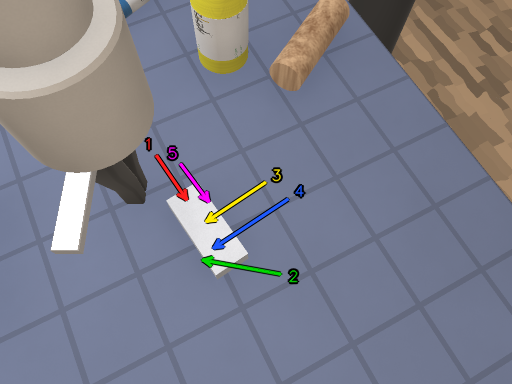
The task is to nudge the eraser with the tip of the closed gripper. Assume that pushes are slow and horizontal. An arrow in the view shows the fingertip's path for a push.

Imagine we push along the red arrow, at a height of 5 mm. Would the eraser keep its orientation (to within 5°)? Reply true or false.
true
